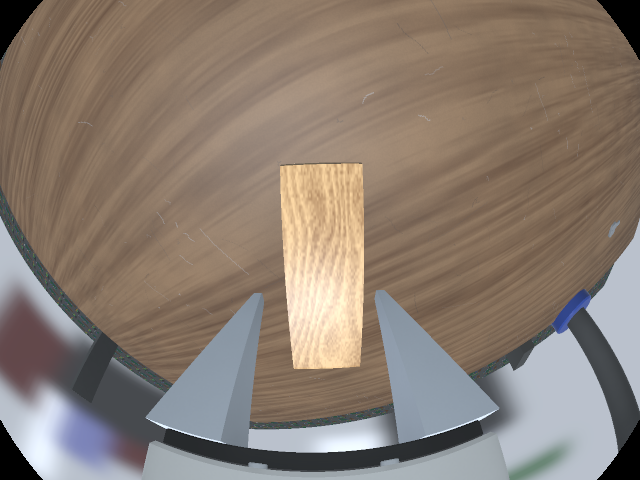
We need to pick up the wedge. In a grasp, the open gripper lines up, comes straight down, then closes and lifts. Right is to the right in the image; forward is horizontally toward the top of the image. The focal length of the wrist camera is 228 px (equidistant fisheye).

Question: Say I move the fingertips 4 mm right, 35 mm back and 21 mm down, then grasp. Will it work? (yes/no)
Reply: yes

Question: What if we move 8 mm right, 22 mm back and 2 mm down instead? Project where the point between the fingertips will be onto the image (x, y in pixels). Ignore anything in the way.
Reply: (334, 321)

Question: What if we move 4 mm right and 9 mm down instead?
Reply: (327, 283)

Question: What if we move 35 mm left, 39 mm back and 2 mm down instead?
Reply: (262, 336)
